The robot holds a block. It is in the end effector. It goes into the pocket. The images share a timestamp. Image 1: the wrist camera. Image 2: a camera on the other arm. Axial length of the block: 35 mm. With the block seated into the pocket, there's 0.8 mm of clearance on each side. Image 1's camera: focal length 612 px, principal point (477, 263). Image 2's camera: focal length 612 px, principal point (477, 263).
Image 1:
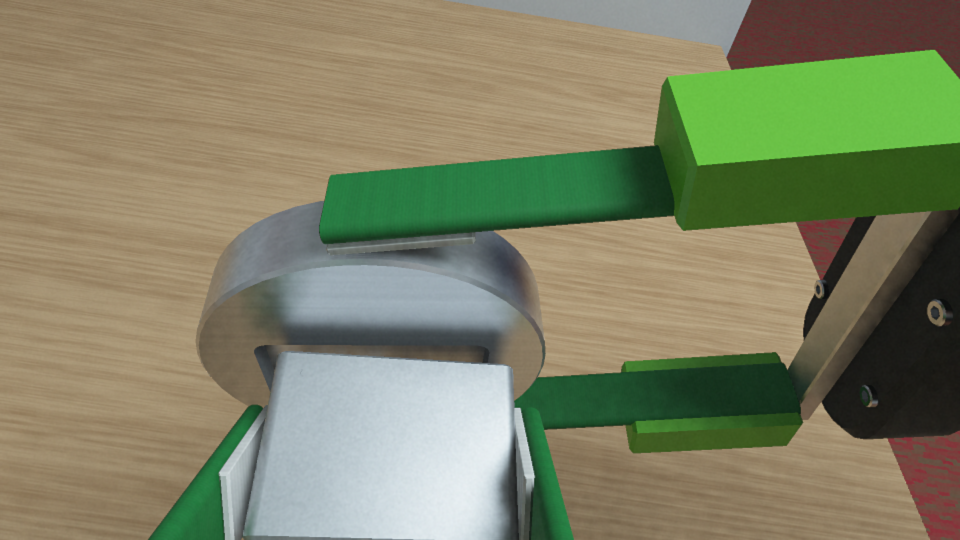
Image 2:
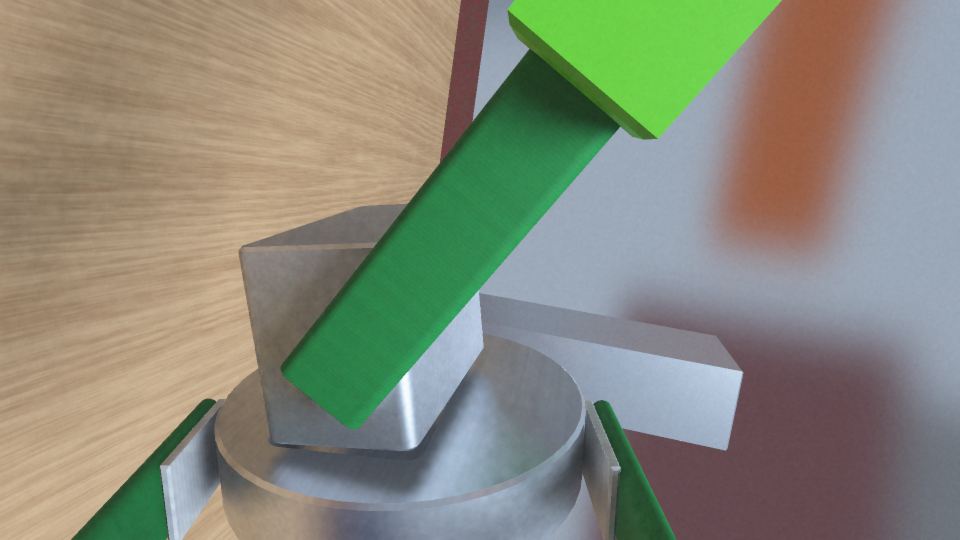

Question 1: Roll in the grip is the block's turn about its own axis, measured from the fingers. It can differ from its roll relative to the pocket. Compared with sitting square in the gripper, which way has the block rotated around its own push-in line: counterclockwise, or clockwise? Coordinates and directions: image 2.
It has rotated clockwise, by 6.6 degrees.
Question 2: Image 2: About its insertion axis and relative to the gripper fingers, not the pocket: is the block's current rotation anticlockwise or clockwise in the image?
clockwise
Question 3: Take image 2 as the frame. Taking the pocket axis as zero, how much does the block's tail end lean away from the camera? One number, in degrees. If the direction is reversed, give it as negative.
3.6
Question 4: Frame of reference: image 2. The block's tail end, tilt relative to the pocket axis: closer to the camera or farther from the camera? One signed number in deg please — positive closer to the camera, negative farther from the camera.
-3.6
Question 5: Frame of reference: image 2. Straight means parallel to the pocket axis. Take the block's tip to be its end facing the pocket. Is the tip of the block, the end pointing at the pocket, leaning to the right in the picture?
Yes
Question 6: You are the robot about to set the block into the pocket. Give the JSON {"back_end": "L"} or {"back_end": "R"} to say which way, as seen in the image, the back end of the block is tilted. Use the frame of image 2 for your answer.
{"back_end": "L"}
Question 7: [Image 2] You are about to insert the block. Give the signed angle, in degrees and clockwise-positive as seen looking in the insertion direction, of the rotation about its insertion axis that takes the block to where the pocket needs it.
-4.3°
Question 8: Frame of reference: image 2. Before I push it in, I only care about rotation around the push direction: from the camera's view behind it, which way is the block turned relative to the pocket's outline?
Clockwise
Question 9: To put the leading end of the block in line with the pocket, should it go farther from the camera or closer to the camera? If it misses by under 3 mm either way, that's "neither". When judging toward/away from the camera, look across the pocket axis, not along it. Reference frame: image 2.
farther
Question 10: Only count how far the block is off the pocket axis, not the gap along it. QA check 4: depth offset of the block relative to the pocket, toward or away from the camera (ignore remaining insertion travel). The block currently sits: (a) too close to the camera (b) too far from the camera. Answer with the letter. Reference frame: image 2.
a
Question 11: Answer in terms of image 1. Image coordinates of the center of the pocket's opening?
(376, 378)
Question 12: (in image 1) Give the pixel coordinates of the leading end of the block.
(395, 382)
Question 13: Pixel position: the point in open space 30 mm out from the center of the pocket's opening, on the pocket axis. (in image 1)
(367, 512)
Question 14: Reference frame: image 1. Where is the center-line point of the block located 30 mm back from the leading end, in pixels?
(385, 524)
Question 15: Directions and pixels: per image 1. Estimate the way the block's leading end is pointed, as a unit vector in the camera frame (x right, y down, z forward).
[0.00, -0.84, 0.55]
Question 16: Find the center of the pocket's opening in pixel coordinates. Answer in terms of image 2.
(384, 388)
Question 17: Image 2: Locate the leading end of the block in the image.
(392, 388)
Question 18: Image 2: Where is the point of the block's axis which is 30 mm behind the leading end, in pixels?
(375, 247)
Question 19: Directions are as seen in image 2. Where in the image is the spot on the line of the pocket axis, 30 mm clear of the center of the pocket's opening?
(379, 255)
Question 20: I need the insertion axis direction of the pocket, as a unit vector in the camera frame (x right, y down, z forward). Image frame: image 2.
[0.00, 0.96, 0.27]
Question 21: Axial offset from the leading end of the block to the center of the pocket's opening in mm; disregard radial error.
3 mm
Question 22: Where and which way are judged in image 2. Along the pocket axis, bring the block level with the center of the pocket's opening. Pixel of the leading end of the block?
(392, 400)
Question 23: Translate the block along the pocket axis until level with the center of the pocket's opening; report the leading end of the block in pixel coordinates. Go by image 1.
(396, 371)
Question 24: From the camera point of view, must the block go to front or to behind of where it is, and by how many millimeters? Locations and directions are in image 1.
To behind, 4 mm
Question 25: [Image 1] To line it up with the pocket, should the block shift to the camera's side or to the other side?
the other side
